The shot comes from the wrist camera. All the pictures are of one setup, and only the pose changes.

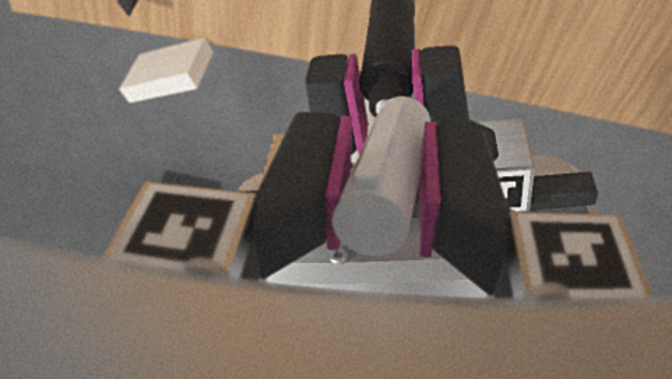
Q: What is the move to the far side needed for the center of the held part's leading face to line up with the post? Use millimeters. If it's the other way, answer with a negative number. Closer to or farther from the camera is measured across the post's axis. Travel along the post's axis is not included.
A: 1.9
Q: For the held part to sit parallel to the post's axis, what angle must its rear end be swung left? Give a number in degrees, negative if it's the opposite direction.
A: -7.1
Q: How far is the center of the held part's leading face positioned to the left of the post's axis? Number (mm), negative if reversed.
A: -4.1
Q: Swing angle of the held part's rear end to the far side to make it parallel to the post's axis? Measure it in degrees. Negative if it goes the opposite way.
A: 12.3

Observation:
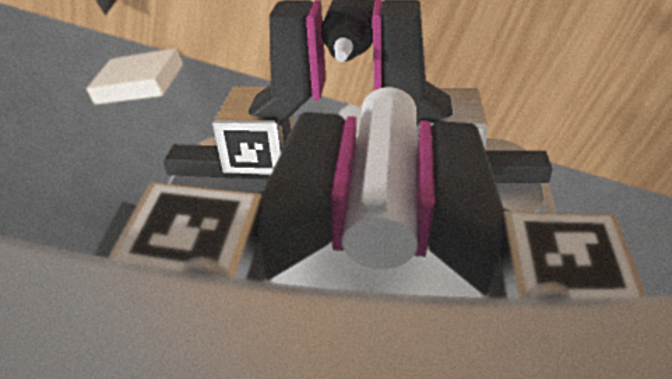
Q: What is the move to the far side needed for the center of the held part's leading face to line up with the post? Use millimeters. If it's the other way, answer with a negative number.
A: -6.4
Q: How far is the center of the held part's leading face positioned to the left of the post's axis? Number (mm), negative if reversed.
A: -12.1
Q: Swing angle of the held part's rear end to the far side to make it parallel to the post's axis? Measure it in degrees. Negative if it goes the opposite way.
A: -3.8

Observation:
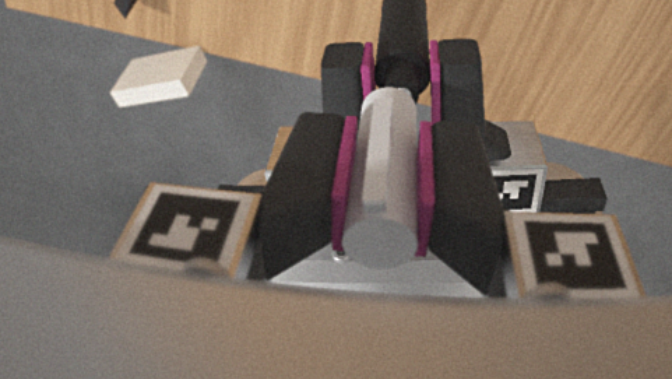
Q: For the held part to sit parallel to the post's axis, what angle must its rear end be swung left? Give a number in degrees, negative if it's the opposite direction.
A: 0.0
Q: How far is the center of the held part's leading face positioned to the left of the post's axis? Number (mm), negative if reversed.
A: 2.6
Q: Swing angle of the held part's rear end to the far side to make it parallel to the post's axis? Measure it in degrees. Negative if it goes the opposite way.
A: 0.0

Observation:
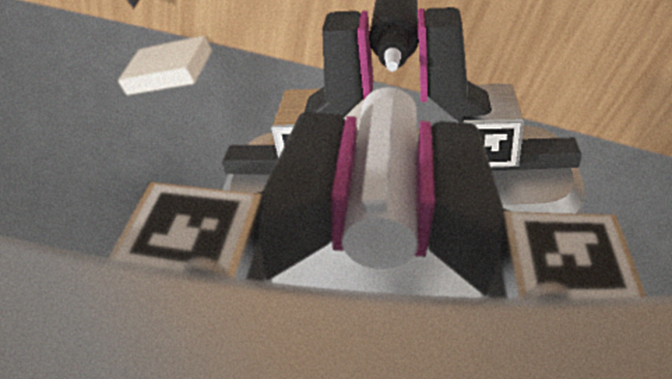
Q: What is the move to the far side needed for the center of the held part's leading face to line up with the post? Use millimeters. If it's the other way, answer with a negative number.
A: 0.0
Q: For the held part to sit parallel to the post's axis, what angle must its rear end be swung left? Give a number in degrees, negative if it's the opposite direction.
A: 0.0
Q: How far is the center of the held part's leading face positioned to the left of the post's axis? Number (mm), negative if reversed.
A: 0.0
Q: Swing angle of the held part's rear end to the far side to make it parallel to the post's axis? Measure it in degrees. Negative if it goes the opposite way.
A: 0.0

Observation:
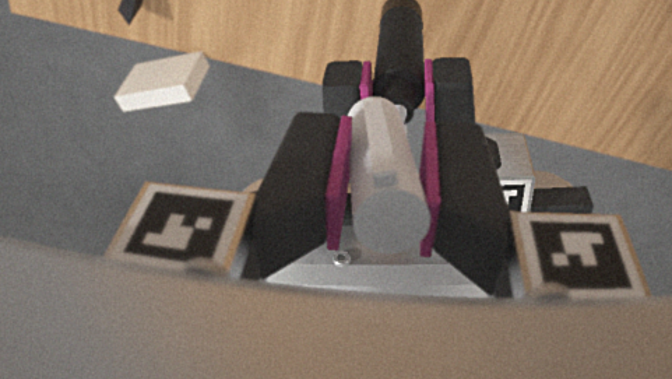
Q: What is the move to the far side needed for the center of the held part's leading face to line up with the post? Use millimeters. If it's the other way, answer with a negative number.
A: 4.7
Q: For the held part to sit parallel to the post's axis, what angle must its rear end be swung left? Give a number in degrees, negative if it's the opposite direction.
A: 6.8
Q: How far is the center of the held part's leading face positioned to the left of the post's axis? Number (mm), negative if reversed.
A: 5.2
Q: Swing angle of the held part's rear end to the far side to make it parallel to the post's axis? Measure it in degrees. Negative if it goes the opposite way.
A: 11.1
